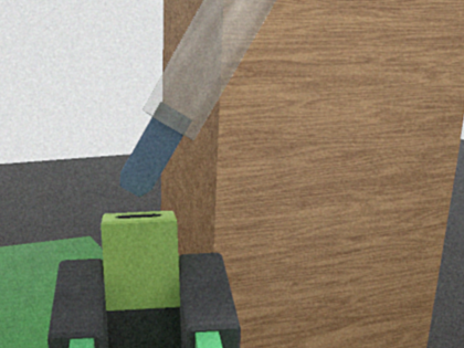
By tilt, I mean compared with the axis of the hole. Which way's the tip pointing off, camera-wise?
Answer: Away from the camera.
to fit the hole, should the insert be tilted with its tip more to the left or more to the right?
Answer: right
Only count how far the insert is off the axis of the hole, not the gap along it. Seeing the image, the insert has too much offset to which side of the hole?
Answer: The left
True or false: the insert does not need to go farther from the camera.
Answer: True
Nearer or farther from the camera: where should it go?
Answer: nearer
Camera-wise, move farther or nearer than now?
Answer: Nearer
